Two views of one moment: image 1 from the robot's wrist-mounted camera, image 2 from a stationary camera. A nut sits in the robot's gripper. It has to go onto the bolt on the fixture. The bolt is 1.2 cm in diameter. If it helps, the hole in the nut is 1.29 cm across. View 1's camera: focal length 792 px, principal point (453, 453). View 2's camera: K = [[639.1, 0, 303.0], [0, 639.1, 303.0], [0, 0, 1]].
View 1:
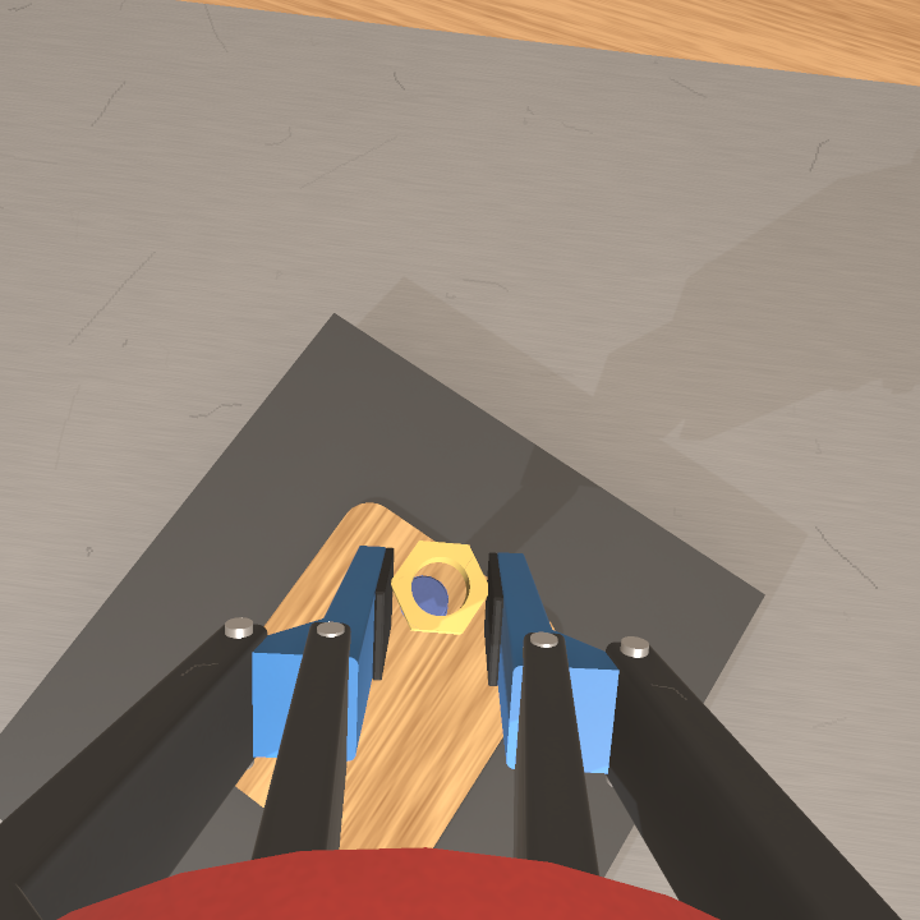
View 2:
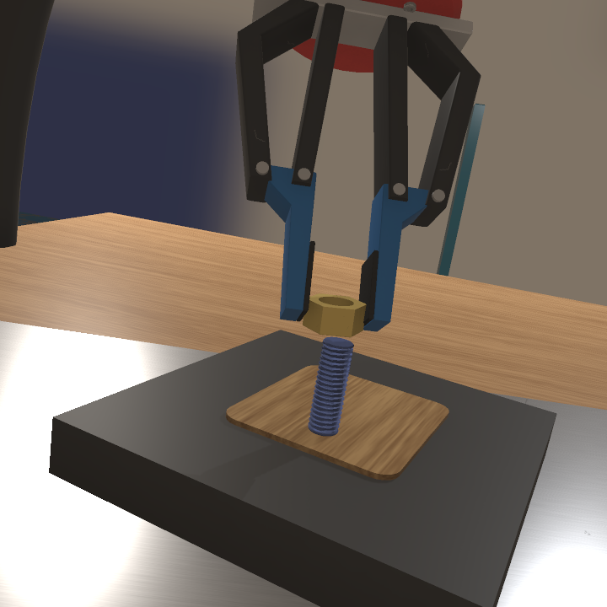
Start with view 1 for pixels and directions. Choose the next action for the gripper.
Tilt the nut's top 2° left, pivoting on its leading end. Shift the nut 3.5 mm left and 1.9 mm down in the image. Then push it straight on.
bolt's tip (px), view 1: (423, 600)
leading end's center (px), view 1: (438, 590)
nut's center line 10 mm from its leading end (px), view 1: (440, 586)
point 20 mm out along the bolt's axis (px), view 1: (422, 592)
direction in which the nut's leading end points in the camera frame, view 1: [-0.06, 0.25, 0.97]
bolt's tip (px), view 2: (338, 341)
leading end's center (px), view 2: (332, 328)
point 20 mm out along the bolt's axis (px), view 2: (348, 289)
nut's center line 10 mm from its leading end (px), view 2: (336, 301)
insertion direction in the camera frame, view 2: [-0.16, 0.96, 0.24]
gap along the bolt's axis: 5.3 mm
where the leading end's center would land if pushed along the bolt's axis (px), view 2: (330, 342)
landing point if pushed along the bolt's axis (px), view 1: (438, 592)
